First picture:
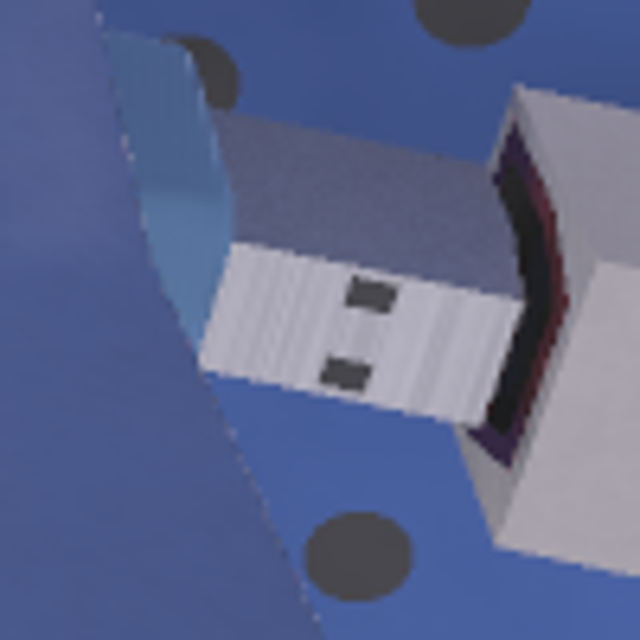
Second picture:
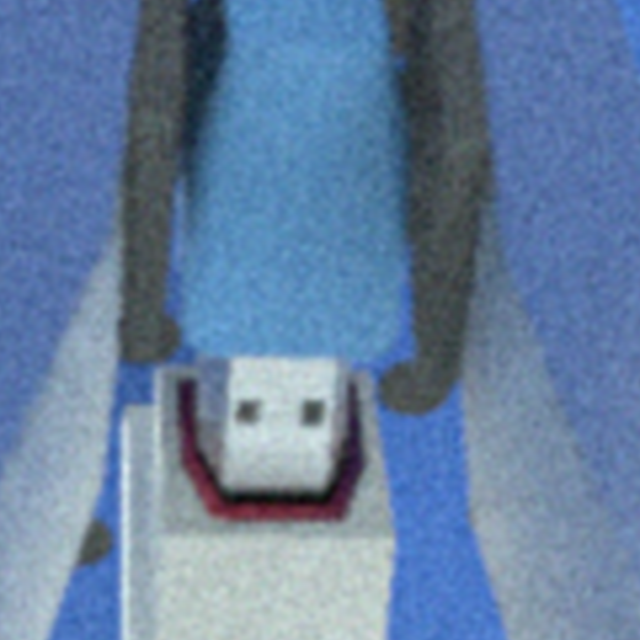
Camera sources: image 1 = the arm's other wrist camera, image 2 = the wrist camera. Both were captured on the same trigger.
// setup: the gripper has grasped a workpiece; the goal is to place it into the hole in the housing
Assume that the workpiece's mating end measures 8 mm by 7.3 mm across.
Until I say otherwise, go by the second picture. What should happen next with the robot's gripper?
It's lined up and straight, so slide it straight in.
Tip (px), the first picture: (484, 307)
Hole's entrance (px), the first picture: (505, 307)
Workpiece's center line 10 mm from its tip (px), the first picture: (229, 254)
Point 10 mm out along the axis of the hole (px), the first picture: (251, 253)
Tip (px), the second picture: (269, 438)
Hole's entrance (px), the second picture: (271, 448)
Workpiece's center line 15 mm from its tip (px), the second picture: (284, 228)
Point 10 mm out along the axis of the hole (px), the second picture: (283, 311)
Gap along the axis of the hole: 0.8 mm
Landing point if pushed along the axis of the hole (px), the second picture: (268, 448)
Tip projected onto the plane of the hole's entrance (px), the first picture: (504, 311)
